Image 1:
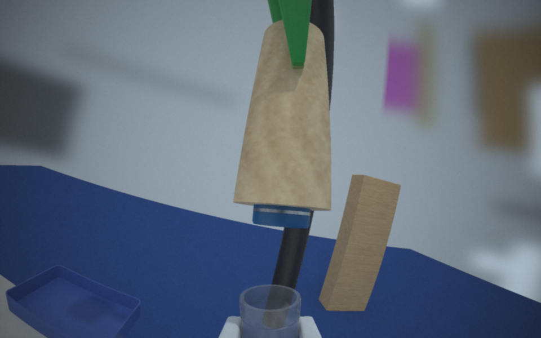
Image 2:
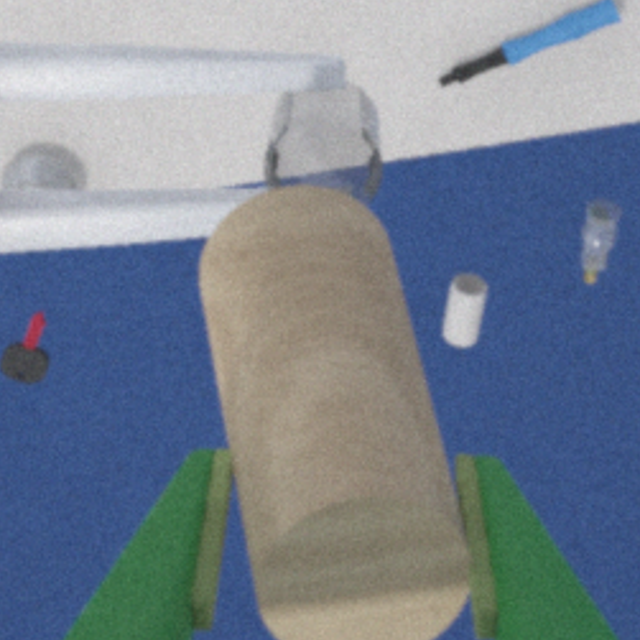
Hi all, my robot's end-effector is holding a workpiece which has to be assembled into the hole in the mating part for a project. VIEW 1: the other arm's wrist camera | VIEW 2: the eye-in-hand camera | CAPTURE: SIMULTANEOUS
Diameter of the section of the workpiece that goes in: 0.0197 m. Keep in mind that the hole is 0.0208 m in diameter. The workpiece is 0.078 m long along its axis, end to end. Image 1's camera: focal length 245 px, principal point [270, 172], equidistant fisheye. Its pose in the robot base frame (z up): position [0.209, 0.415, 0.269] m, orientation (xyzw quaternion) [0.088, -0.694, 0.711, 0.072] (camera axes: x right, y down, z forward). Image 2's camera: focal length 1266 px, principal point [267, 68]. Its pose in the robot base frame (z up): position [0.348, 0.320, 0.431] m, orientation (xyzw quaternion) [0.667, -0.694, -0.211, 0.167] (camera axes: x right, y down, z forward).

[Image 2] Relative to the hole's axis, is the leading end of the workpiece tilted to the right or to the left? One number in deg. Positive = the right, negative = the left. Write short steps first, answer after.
Leading end at [292, 252]
50 mm back along its center line: [332, 433]
If it were straight, that would be at [277, 410]
The difference has a component of 56.1 px to the right
At about 7.06 px/mm, that's 56.1 / 7.06 = 7.9 mm
Its back end leans asin(7.9 / 50) = 9° that way, so its leading end points to the left
Answer: -9

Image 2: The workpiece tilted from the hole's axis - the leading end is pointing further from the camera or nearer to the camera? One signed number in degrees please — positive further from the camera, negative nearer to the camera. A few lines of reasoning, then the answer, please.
Leading end at [292, 252]
50 mm back along its center line: [332, 433]
If it were straight, that would be at [277, 410]
The difference has a component of 21.2 px further from the camera
At about 6.09 px/mm, that's 21.2 / 6.09 = 3.5 mm
Its back end leans asin(3.5 / 50) = 4° that way, so its leading end points nearer to the camera
Answer: -4

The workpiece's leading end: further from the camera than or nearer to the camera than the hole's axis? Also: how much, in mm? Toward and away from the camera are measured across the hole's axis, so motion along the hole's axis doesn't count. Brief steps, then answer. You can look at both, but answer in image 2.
Image 2: leading end at [292, 252], hole at [322, 168]
Image 1: leading end at [280, 225], hole at [270, 296]
Let g be the gap along the axis, d the offset away from image 2's camera, and s the offset to the right in image 2
s ≈ -4.6 mm
In image 2 it looks 15.1 mm out along the axis: 0.38 g + 0.92 d + 0.02 s = 15.1
In image 1 it looks 24.1 mm out along the axis: 0.89 g - 0.05 d + 0.46 s = 24.1
Solving: g = 29.7 mm, d = 4.2 mm
Answer: 4.2 mm further

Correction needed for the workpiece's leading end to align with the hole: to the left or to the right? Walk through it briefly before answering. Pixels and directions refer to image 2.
Leading end at [292, 252], hole at [322, 168]
Gap along the axis ≈ 29.8 mm
Pushed straight in, it lands at [298, 185]
Its miss has a component of 23.1 px to the left
Scale that way ≈ 5.0 px/mm
Offset = 23.1 / 5.0 = 4.6 mm
Answer: Right

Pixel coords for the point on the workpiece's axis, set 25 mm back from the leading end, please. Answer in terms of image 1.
[286, 155]

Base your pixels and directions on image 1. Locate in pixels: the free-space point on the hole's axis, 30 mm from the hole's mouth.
[270, 222]

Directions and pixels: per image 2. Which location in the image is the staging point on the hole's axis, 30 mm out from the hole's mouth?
[319, 233]

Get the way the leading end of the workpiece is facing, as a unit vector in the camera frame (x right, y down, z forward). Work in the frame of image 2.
[-0.10, -0.38, 0.92]

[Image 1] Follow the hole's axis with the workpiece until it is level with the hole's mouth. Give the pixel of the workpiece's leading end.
[279, 302]

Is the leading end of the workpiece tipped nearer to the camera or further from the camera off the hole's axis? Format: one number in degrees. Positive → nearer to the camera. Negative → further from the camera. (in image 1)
+9

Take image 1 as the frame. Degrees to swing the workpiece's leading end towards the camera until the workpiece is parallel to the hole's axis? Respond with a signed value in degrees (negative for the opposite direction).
-9
